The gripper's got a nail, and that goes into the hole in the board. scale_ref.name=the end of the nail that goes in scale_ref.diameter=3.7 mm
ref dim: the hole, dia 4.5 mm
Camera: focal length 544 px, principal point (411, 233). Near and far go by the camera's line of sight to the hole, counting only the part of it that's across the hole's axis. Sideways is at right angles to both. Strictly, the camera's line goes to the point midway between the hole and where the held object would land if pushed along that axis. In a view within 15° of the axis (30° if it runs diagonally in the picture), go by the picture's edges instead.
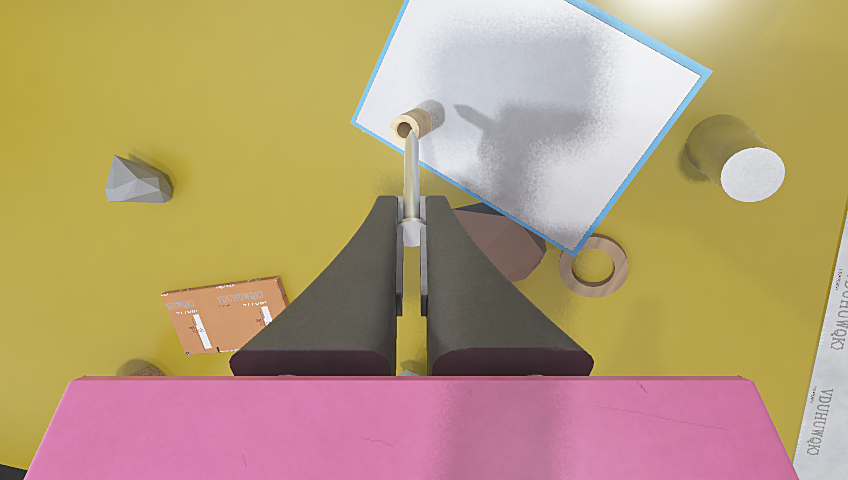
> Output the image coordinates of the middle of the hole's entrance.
(404, 130)
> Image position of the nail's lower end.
(411, 130)
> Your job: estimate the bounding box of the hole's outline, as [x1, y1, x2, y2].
[396, 122, 412, 138]
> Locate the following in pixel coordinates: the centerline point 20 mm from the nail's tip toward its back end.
(411, 181)
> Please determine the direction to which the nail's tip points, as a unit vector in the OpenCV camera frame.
[0.00, -0.73, 0.68]
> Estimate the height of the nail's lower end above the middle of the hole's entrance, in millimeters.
7.4
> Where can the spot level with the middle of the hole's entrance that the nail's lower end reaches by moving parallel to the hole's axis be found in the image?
(419, 125)
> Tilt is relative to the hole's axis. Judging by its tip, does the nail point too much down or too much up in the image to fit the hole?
up
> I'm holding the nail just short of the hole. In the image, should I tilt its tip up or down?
Down
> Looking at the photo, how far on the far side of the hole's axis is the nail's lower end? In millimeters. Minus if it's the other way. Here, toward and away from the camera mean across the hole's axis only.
-4.6
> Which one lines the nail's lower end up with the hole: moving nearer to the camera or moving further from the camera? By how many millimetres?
4.6 mm further
